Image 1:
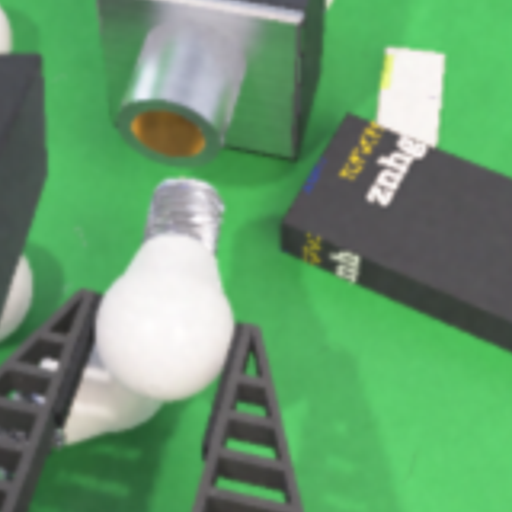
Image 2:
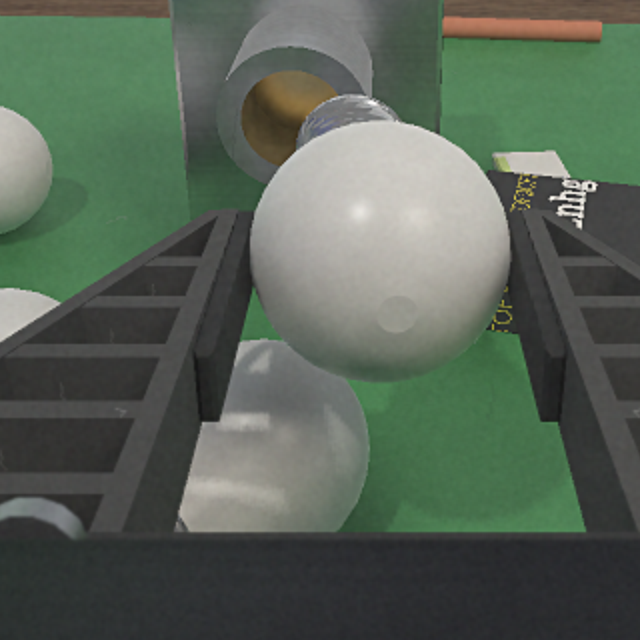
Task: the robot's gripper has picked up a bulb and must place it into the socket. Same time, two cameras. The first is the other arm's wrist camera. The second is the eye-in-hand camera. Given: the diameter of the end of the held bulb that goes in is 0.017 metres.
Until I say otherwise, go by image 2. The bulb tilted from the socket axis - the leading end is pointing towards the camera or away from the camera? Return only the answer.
Away
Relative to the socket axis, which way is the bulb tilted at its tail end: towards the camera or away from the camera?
Towards
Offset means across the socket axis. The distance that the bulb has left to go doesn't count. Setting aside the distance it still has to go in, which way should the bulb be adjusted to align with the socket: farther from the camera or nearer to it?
Farther
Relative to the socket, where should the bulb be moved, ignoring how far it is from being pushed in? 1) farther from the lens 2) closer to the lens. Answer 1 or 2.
1
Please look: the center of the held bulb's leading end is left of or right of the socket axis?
Right
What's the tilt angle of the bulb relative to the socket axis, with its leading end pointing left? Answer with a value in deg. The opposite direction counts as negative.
+6
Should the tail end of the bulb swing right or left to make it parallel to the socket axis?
Left
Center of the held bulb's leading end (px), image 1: [188, 200]
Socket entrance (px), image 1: [168, 134]
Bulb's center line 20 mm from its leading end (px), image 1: [175, 271]
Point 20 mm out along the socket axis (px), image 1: [145, 200]
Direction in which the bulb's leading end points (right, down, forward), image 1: [0.12, -0.72, 0.68]
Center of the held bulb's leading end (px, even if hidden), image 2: [351, 146]
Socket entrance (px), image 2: [293, 120]
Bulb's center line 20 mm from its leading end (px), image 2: [365, 198]
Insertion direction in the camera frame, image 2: [0.00, -0.43, 0.90]
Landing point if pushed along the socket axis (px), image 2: [355, 98]
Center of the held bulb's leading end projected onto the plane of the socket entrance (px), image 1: [210, 132]
